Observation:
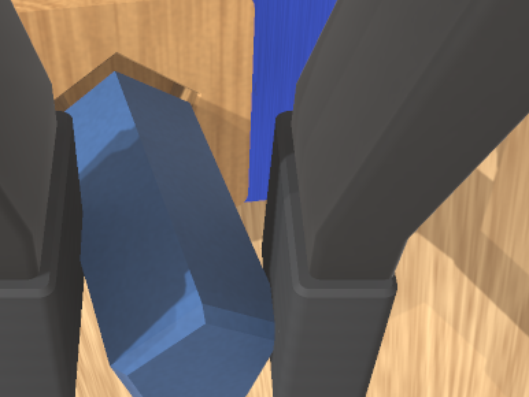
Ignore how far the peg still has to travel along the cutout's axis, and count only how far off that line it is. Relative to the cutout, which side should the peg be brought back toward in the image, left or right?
Right
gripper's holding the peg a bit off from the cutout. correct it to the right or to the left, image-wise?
to the right
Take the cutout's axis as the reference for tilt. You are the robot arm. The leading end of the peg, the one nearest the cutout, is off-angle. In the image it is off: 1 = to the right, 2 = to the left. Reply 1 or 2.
2
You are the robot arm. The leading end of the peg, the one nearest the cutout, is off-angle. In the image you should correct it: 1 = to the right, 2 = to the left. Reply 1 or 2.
1
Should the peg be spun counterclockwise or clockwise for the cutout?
Counterclockwise
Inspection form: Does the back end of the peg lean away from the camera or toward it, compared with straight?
The back end leans 3° away from the camera.
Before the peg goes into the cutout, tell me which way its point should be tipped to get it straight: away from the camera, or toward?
Away
